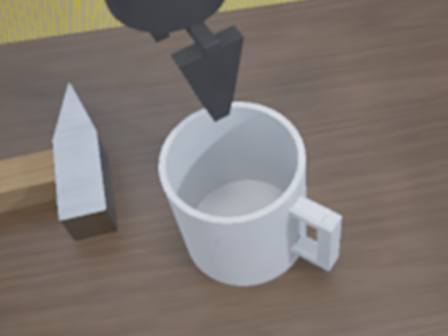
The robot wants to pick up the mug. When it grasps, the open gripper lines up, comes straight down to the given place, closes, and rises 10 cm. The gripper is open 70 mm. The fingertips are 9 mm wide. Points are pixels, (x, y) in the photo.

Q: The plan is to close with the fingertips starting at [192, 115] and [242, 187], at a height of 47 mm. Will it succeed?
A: Yes.
